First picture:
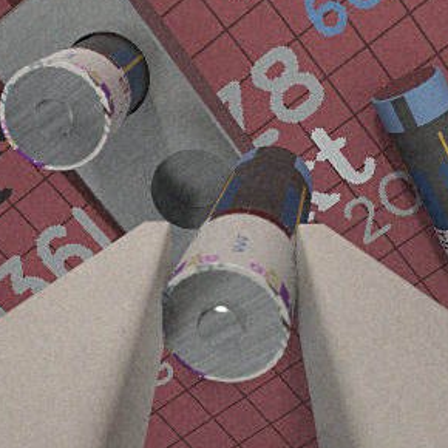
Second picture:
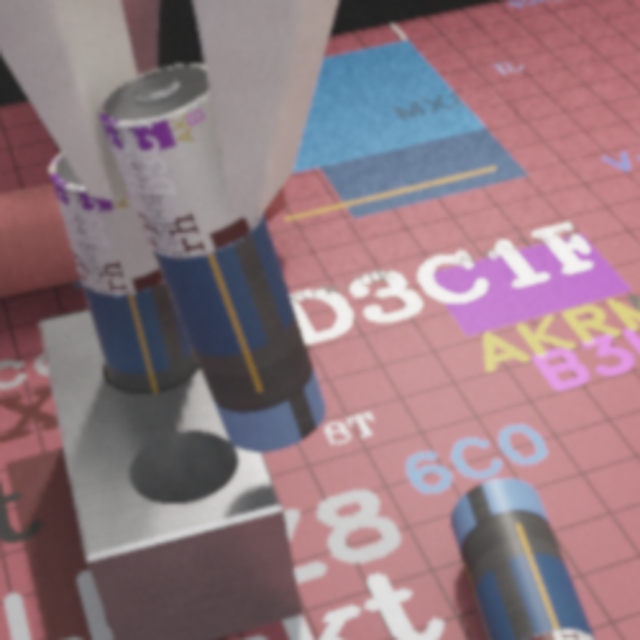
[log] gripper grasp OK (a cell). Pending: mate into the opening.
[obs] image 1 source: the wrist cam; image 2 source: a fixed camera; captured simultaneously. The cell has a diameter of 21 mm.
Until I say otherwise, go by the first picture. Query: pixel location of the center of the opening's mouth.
(192, 190)
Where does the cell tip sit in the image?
(271, 185)
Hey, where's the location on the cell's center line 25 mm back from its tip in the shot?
(258, 221)
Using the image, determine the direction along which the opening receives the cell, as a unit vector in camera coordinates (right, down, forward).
[0.03, -0.32, 0.95]
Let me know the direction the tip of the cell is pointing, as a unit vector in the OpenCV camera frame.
[0.19, -0.33, 0.93]
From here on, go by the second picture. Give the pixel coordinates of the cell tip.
(276, 420)
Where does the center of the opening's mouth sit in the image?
(184, 466)
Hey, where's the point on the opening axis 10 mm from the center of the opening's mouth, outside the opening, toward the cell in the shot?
(175, 430)
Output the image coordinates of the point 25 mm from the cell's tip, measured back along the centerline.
(239, 318)
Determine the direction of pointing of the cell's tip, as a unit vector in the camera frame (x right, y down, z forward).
[0.19, 0.71, 0.68]
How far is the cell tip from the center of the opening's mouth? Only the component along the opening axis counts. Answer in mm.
12.6 mm
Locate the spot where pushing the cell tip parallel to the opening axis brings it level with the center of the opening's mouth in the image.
(284, 466)
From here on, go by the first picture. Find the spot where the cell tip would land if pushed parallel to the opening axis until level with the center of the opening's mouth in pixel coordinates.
(268, 171)
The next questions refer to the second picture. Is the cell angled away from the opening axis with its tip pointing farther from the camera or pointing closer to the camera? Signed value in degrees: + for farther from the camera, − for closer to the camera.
-4.2
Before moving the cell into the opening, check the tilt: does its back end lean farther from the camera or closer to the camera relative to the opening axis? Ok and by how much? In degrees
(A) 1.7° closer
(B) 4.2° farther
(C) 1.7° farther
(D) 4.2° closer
B
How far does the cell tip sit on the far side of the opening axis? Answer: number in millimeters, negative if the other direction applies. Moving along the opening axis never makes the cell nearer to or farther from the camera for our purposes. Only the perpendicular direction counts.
-6.1
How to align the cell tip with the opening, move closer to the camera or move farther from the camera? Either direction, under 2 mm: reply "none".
farther
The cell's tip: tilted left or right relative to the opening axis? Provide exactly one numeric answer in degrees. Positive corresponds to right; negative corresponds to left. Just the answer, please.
8.0
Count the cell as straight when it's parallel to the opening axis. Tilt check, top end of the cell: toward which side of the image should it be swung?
Right
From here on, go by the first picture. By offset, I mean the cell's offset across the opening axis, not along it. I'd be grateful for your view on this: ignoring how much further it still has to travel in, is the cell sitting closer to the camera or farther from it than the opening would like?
closer
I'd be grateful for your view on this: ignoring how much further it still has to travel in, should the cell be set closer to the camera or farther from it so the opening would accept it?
farther
